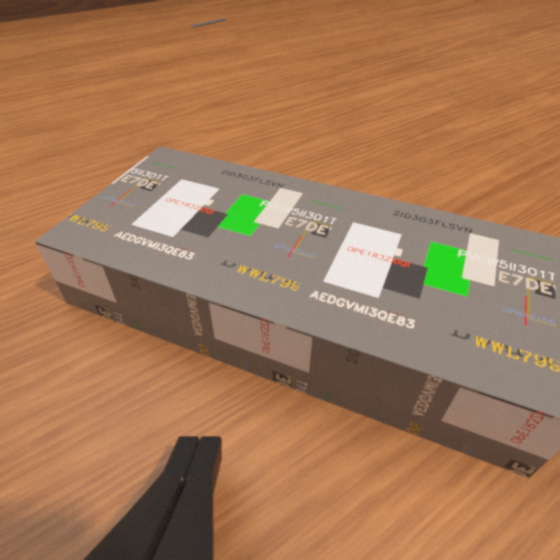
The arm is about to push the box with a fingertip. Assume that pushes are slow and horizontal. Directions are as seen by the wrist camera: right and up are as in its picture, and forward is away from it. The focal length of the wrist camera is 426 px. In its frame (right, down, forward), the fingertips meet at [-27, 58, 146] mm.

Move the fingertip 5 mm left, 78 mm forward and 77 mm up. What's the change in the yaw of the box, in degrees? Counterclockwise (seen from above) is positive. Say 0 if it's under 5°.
-30

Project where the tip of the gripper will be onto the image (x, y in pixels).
[218, 243]
